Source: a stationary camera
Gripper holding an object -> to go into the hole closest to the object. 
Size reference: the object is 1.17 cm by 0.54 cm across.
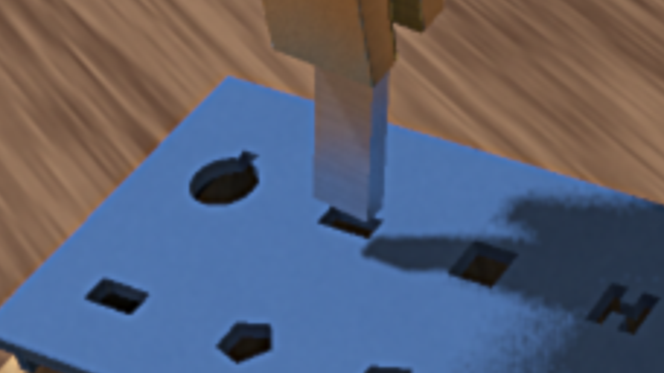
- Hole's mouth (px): (350, 221)
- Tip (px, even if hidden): (348, 203)
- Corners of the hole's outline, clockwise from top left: (332, 204), (384, 220), (368, 239), (316, 222)
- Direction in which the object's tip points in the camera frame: [-0.15, 0.68, 0.72]
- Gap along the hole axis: 12 mm
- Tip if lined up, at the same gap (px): (337, 174)
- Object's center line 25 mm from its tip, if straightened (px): (318, 98)
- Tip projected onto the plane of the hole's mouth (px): (361, 250)
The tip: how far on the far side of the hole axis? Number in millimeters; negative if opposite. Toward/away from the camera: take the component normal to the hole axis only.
-9
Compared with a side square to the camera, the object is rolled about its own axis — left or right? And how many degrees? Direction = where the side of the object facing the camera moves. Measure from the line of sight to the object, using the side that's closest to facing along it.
Left, 32 degrees
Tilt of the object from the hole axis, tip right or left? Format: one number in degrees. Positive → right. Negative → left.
-13
